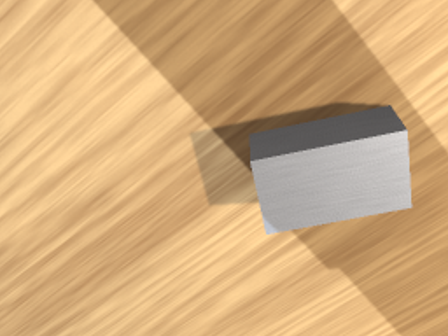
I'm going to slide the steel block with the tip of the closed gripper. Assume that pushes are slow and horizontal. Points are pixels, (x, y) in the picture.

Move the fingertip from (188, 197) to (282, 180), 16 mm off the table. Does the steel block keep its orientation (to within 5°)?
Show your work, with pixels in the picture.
In the picture, it goes mostly right.
The center of mass is at (328, 169).
The push's line passes through the center of mass.
Pushing right, through the center of mass, slides it with almost no turn.
Answer: Yes
